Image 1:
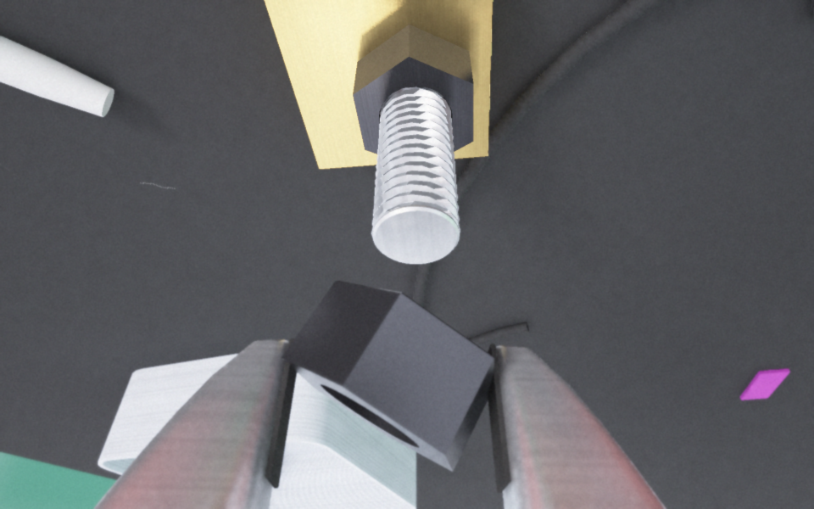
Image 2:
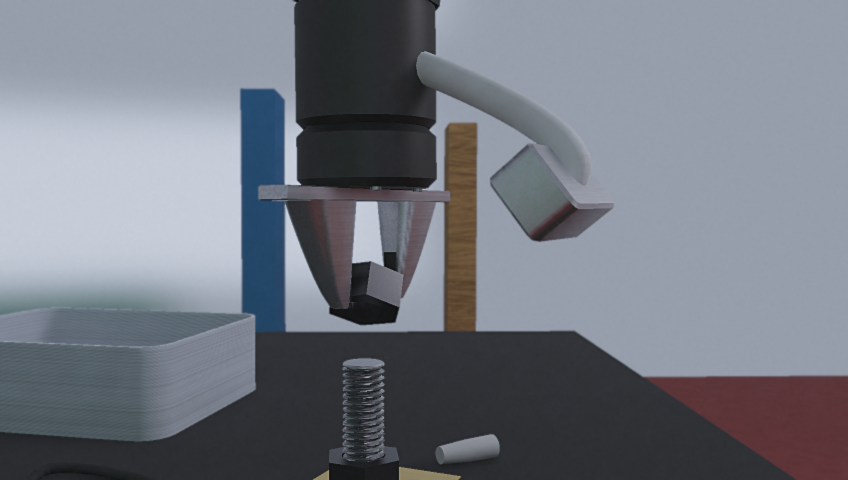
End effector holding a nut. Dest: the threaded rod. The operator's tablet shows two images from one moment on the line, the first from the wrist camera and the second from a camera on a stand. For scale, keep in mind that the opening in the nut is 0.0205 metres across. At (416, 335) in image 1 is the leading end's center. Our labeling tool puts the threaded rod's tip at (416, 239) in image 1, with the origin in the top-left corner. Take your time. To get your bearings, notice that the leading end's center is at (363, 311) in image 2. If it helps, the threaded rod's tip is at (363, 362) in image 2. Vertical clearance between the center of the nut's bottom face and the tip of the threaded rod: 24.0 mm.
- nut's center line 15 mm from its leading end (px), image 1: (374, 405)
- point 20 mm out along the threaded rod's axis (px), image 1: (416, 316)
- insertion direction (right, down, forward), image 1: [0.01, -0.78, 0.63]
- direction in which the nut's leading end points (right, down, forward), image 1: [0.50, -0.77, 0.39]
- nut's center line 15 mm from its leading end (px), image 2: (367, 282)
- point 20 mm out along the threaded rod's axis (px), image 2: (363, 319)
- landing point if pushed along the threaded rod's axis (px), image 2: (363, 362)
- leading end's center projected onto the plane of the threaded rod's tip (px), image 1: (416, 239)
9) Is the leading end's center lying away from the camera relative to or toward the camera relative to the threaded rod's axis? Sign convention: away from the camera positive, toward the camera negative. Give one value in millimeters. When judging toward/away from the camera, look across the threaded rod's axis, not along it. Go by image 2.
0.0
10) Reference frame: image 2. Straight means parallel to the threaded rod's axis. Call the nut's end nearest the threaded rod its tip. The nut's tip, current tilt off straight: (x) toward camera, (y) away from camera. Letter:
x
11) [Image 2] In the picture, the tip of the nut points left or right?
left
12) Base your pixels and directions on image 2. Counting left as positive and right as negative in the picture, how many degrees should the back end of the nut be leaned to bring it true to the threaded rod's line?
7°
